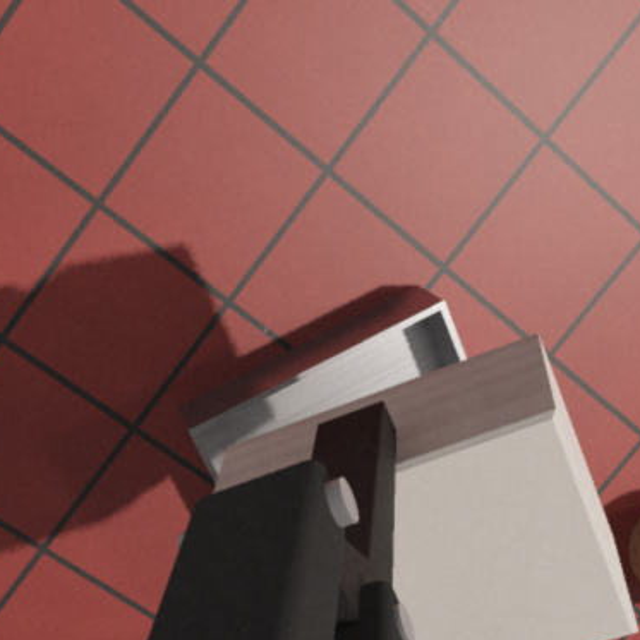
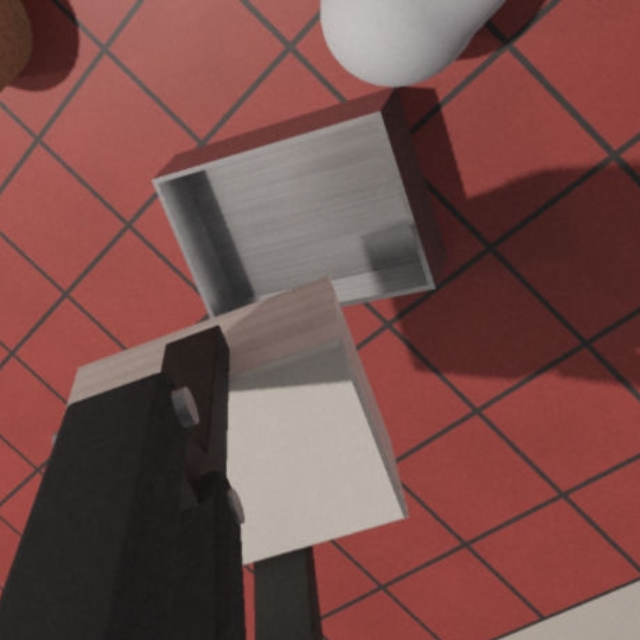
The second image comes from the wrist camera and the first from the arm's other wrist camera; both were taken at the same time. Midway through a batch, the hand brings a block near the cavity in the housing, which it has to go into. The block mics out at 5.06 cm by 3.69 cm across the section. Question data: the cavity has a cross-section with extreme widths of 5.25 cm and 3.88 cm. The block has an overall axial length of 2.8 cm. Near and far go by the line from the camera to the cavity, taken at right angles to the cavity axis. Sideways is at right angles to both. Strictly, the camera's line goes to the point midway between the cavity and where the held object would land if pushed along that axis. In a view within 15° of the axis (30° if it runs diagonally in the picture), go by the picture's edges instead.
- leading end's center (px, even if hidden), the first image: [420, 489]
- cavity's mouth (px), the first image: [356, 455]
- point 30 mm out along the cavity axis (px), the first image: [403, 509]
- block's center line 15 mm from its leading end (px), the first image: [420, 537]
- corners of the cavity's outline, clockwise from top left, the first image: [197, 432], [440, 309], [505, 476], [277, 592]
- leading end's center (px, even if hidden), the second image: [234, 401]
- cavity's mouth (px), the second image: [289, 232]
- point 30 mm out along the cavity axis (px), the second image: [248, 296]
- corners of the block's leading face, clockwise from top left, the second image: [84, 367], [325, 279], [384, 435], [156, 507]
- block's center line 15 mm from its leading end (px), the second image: [234, 440]
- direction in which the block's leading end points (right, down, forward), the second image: [0.10, -0.50, 0.86]
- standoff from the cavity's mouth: 50.4 mm
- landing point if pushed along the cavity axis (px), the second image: [304, 281]
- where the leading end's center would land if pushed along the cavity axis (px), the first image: [335, 400]

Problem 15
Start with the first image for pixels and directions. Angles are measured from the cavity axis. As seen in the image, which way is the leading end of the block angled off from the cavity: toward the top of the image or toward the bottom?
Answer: top

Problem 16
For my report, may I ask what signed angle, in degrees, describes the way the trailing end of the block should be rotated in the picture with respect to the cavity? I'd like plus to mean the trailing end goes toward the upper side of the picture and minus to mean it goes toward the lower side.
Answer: +8°

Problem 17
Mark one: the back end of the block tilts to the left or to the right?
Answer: left

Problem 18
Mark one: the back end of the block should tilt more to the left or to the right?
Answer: right

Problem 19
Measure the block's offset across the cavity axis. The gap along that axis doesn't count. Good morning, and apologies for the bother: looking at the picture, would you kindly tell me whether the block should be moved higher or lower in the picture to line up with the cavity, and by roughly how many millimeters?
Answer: Lower, by 11.6 mm

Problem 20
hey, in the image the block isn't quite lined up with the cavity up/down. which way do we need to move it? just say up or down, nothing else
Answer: down

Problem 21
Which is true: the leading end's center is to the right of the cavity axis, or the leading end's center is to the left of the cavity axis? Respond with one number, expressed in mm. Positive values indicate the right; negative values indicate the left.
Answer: -4.5

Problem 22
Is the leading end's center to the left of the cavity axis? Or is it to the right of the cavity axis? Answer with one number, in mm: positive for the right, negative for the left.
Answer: -4.5

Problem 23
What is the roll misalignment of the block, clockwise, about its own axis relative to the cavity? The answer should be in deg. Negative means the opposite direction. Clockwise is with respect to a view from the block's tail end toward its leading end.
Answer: -1
